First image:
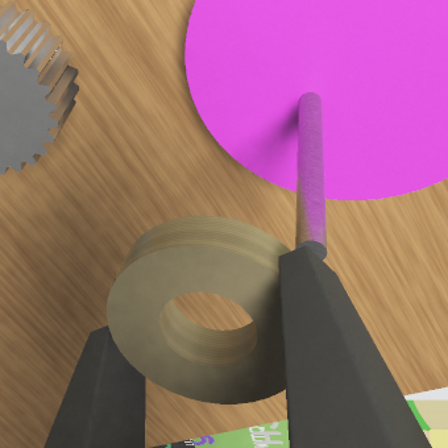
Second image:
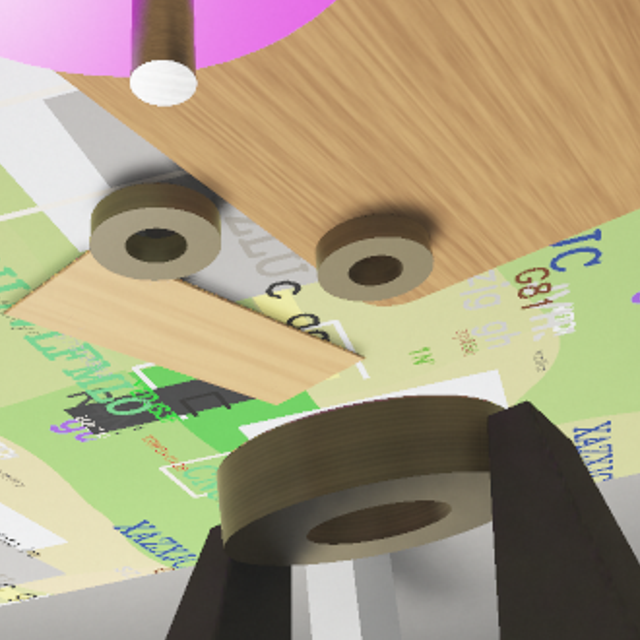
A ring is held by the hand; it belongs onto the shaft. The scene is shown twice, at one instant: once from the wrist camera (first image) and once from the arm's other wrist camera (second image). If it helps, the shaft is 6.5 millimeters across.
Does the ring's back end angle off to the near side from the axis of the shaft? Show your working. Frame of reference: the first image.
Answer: Leading end at (215, 295)
10 mm back along its center line: (203, 346)
If it were straight, that would be at (207, 351)
The difference has a component of 4.3 px to the near side
At about 4.75 px/mm, that's 4.3 / 4.75 = 0.9 mm
Its back end leans asin(0.9 / 10) = 5° that way, so its leading end points to the far side
=> Yes
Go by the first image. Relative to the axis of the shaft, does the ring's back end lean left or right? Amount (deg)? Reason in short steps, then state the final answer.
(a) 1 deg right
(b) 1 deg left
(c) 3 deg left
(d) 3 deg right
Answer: Leading end at (215, 295)
10 mm back along its center line: (203, 346)
If it were straight, that would be at (207, 351)
The difference has a component of 3.7 px left
At about 7.3 px/mm, that's 3.7 / 7.3 = 0.5 mm
Its back end leans asin(0.5 / 10) = 3° that way, so its leading end points right
=> c
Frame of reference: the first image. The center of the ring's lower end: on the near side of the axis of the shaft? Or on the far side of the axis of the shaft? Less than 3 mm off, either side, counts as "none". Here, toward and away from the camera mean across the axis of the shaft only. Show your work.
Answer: The first image: leading end at (215, 295), shaft at (311, 252)
The second image: leading end at (366, 451), shaft at (163, 83)
Let g be the gap along the axis, d the offset away from the first image's camera, and s the offset to the right in the first image
s ≈ -15.8 mm
In the first image it looks 6.7 mm out along the axis: 0.7 g + 0.71 d + 0.06 s = 6.7
In the second image it looks 35.6 mm out along the axis: 0.72 g - 0.68 d + 0.13 s = 35.6
Solving: g = 32.3 mm, d = -21.1 mm
=> Near side
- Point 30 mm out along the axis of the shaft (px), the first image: (311, 380)
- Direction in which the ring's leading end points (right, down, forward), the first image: [0.19, -0.45, 0.87]
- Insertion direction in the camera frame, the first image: [0.14, -0.53, 0.84]
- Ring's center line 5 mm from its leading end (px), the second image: (375, 501)
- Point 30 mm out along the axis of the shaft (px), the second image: (165, 350)
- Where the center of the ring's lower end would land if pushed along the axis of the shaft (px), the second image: (331, 191)
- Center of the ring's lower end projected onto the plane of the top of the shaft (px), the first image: (235, 165)
